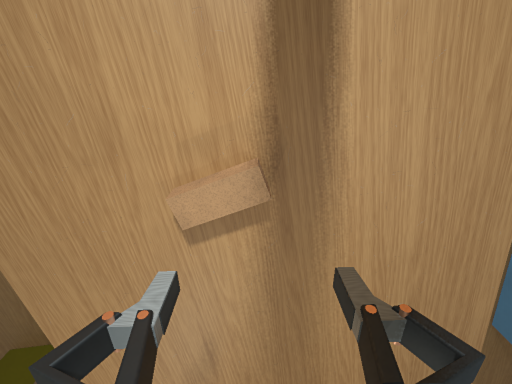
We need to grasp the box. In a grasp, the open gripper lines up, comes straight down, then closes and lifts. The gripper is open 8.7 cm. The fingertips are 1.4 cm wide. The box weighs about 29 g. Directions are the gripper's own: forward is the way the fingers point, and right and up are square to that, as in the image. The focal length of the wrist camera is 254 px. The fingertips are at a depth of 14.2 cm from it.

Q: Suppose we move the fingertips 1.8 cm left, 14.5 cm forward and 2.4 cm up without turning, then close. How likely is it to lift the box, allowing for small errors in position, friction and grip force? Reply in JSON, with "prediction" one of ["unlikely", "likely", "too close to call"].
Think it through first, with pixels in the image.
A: Open fingertips: [195, 165] and [278, 163]
Their height above the table: 0.7 cm
Way in: clear.
The fingers overlap it by 2.3 cm from their tips.
They meet a corner or a slope.
That's too steep for friction to hold.
Answer: {"prediction": "unlikely"}
